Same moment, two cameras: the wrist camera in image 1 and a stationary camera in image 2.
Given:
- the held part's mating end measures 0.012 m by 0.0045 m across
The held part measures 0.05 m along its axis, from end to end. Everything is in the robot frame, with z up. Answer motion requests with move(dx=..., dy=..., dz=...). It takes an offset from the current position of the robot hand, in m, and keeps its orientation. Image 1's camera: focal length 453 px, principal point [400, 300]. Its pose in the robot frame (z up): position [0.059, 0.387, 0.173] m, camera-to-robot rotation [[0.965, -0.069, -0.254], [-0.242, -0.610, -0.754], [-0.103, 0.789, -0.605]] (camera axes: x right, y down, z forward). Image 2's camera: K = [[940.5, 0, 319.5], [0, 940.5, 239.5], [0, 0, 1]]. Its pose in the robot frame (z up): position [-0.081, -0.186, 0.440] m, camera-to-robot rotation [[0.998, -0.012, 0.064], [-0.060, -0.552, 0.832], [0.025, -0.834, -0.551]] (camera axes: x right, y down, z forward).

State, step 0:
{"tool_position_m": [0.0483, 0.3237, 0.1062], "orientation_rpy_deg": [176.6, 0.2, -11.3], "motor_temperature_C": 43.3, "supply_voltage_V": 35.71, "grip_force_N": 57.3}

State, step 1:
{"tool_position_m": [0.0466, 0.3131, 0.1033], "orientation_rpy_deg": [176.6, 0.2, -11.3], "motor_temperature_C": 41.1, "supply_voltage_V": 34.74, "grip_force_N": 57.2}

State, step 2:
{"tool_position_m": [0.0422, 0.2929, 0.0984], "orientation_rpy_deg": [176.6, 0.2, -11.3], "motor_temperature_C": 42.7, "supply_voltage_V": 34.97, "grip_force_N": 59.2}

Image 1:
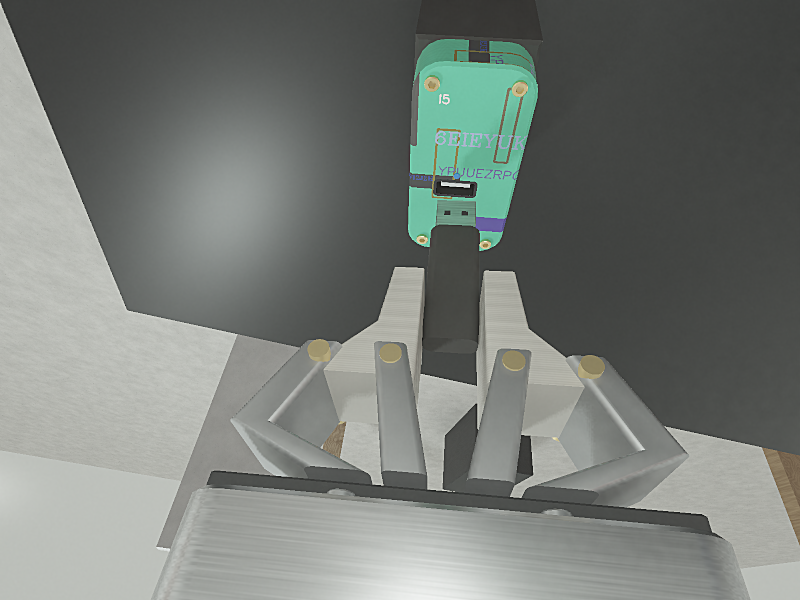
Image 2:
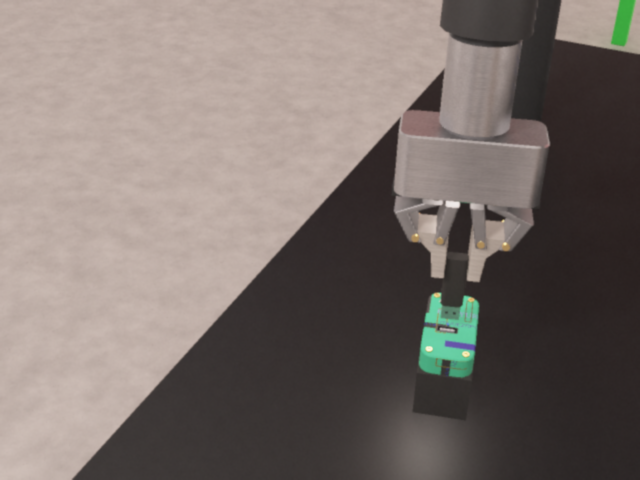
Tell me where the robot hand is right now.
[0.0422, 0.2929, 0.0984]
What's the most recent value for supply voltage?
34.97 V
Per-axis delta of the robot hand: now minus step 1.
[-0.0044, -0.0202, -0.0049]
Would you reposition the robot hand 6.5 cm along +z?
move(dx=0.0000, dy=0.0000, dz=0.0650)
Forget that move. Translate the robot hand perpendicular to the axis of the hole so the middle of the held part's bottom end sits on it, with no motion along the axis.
move(dx=-0.0008, dy=-0.0009, dz=0.0000)
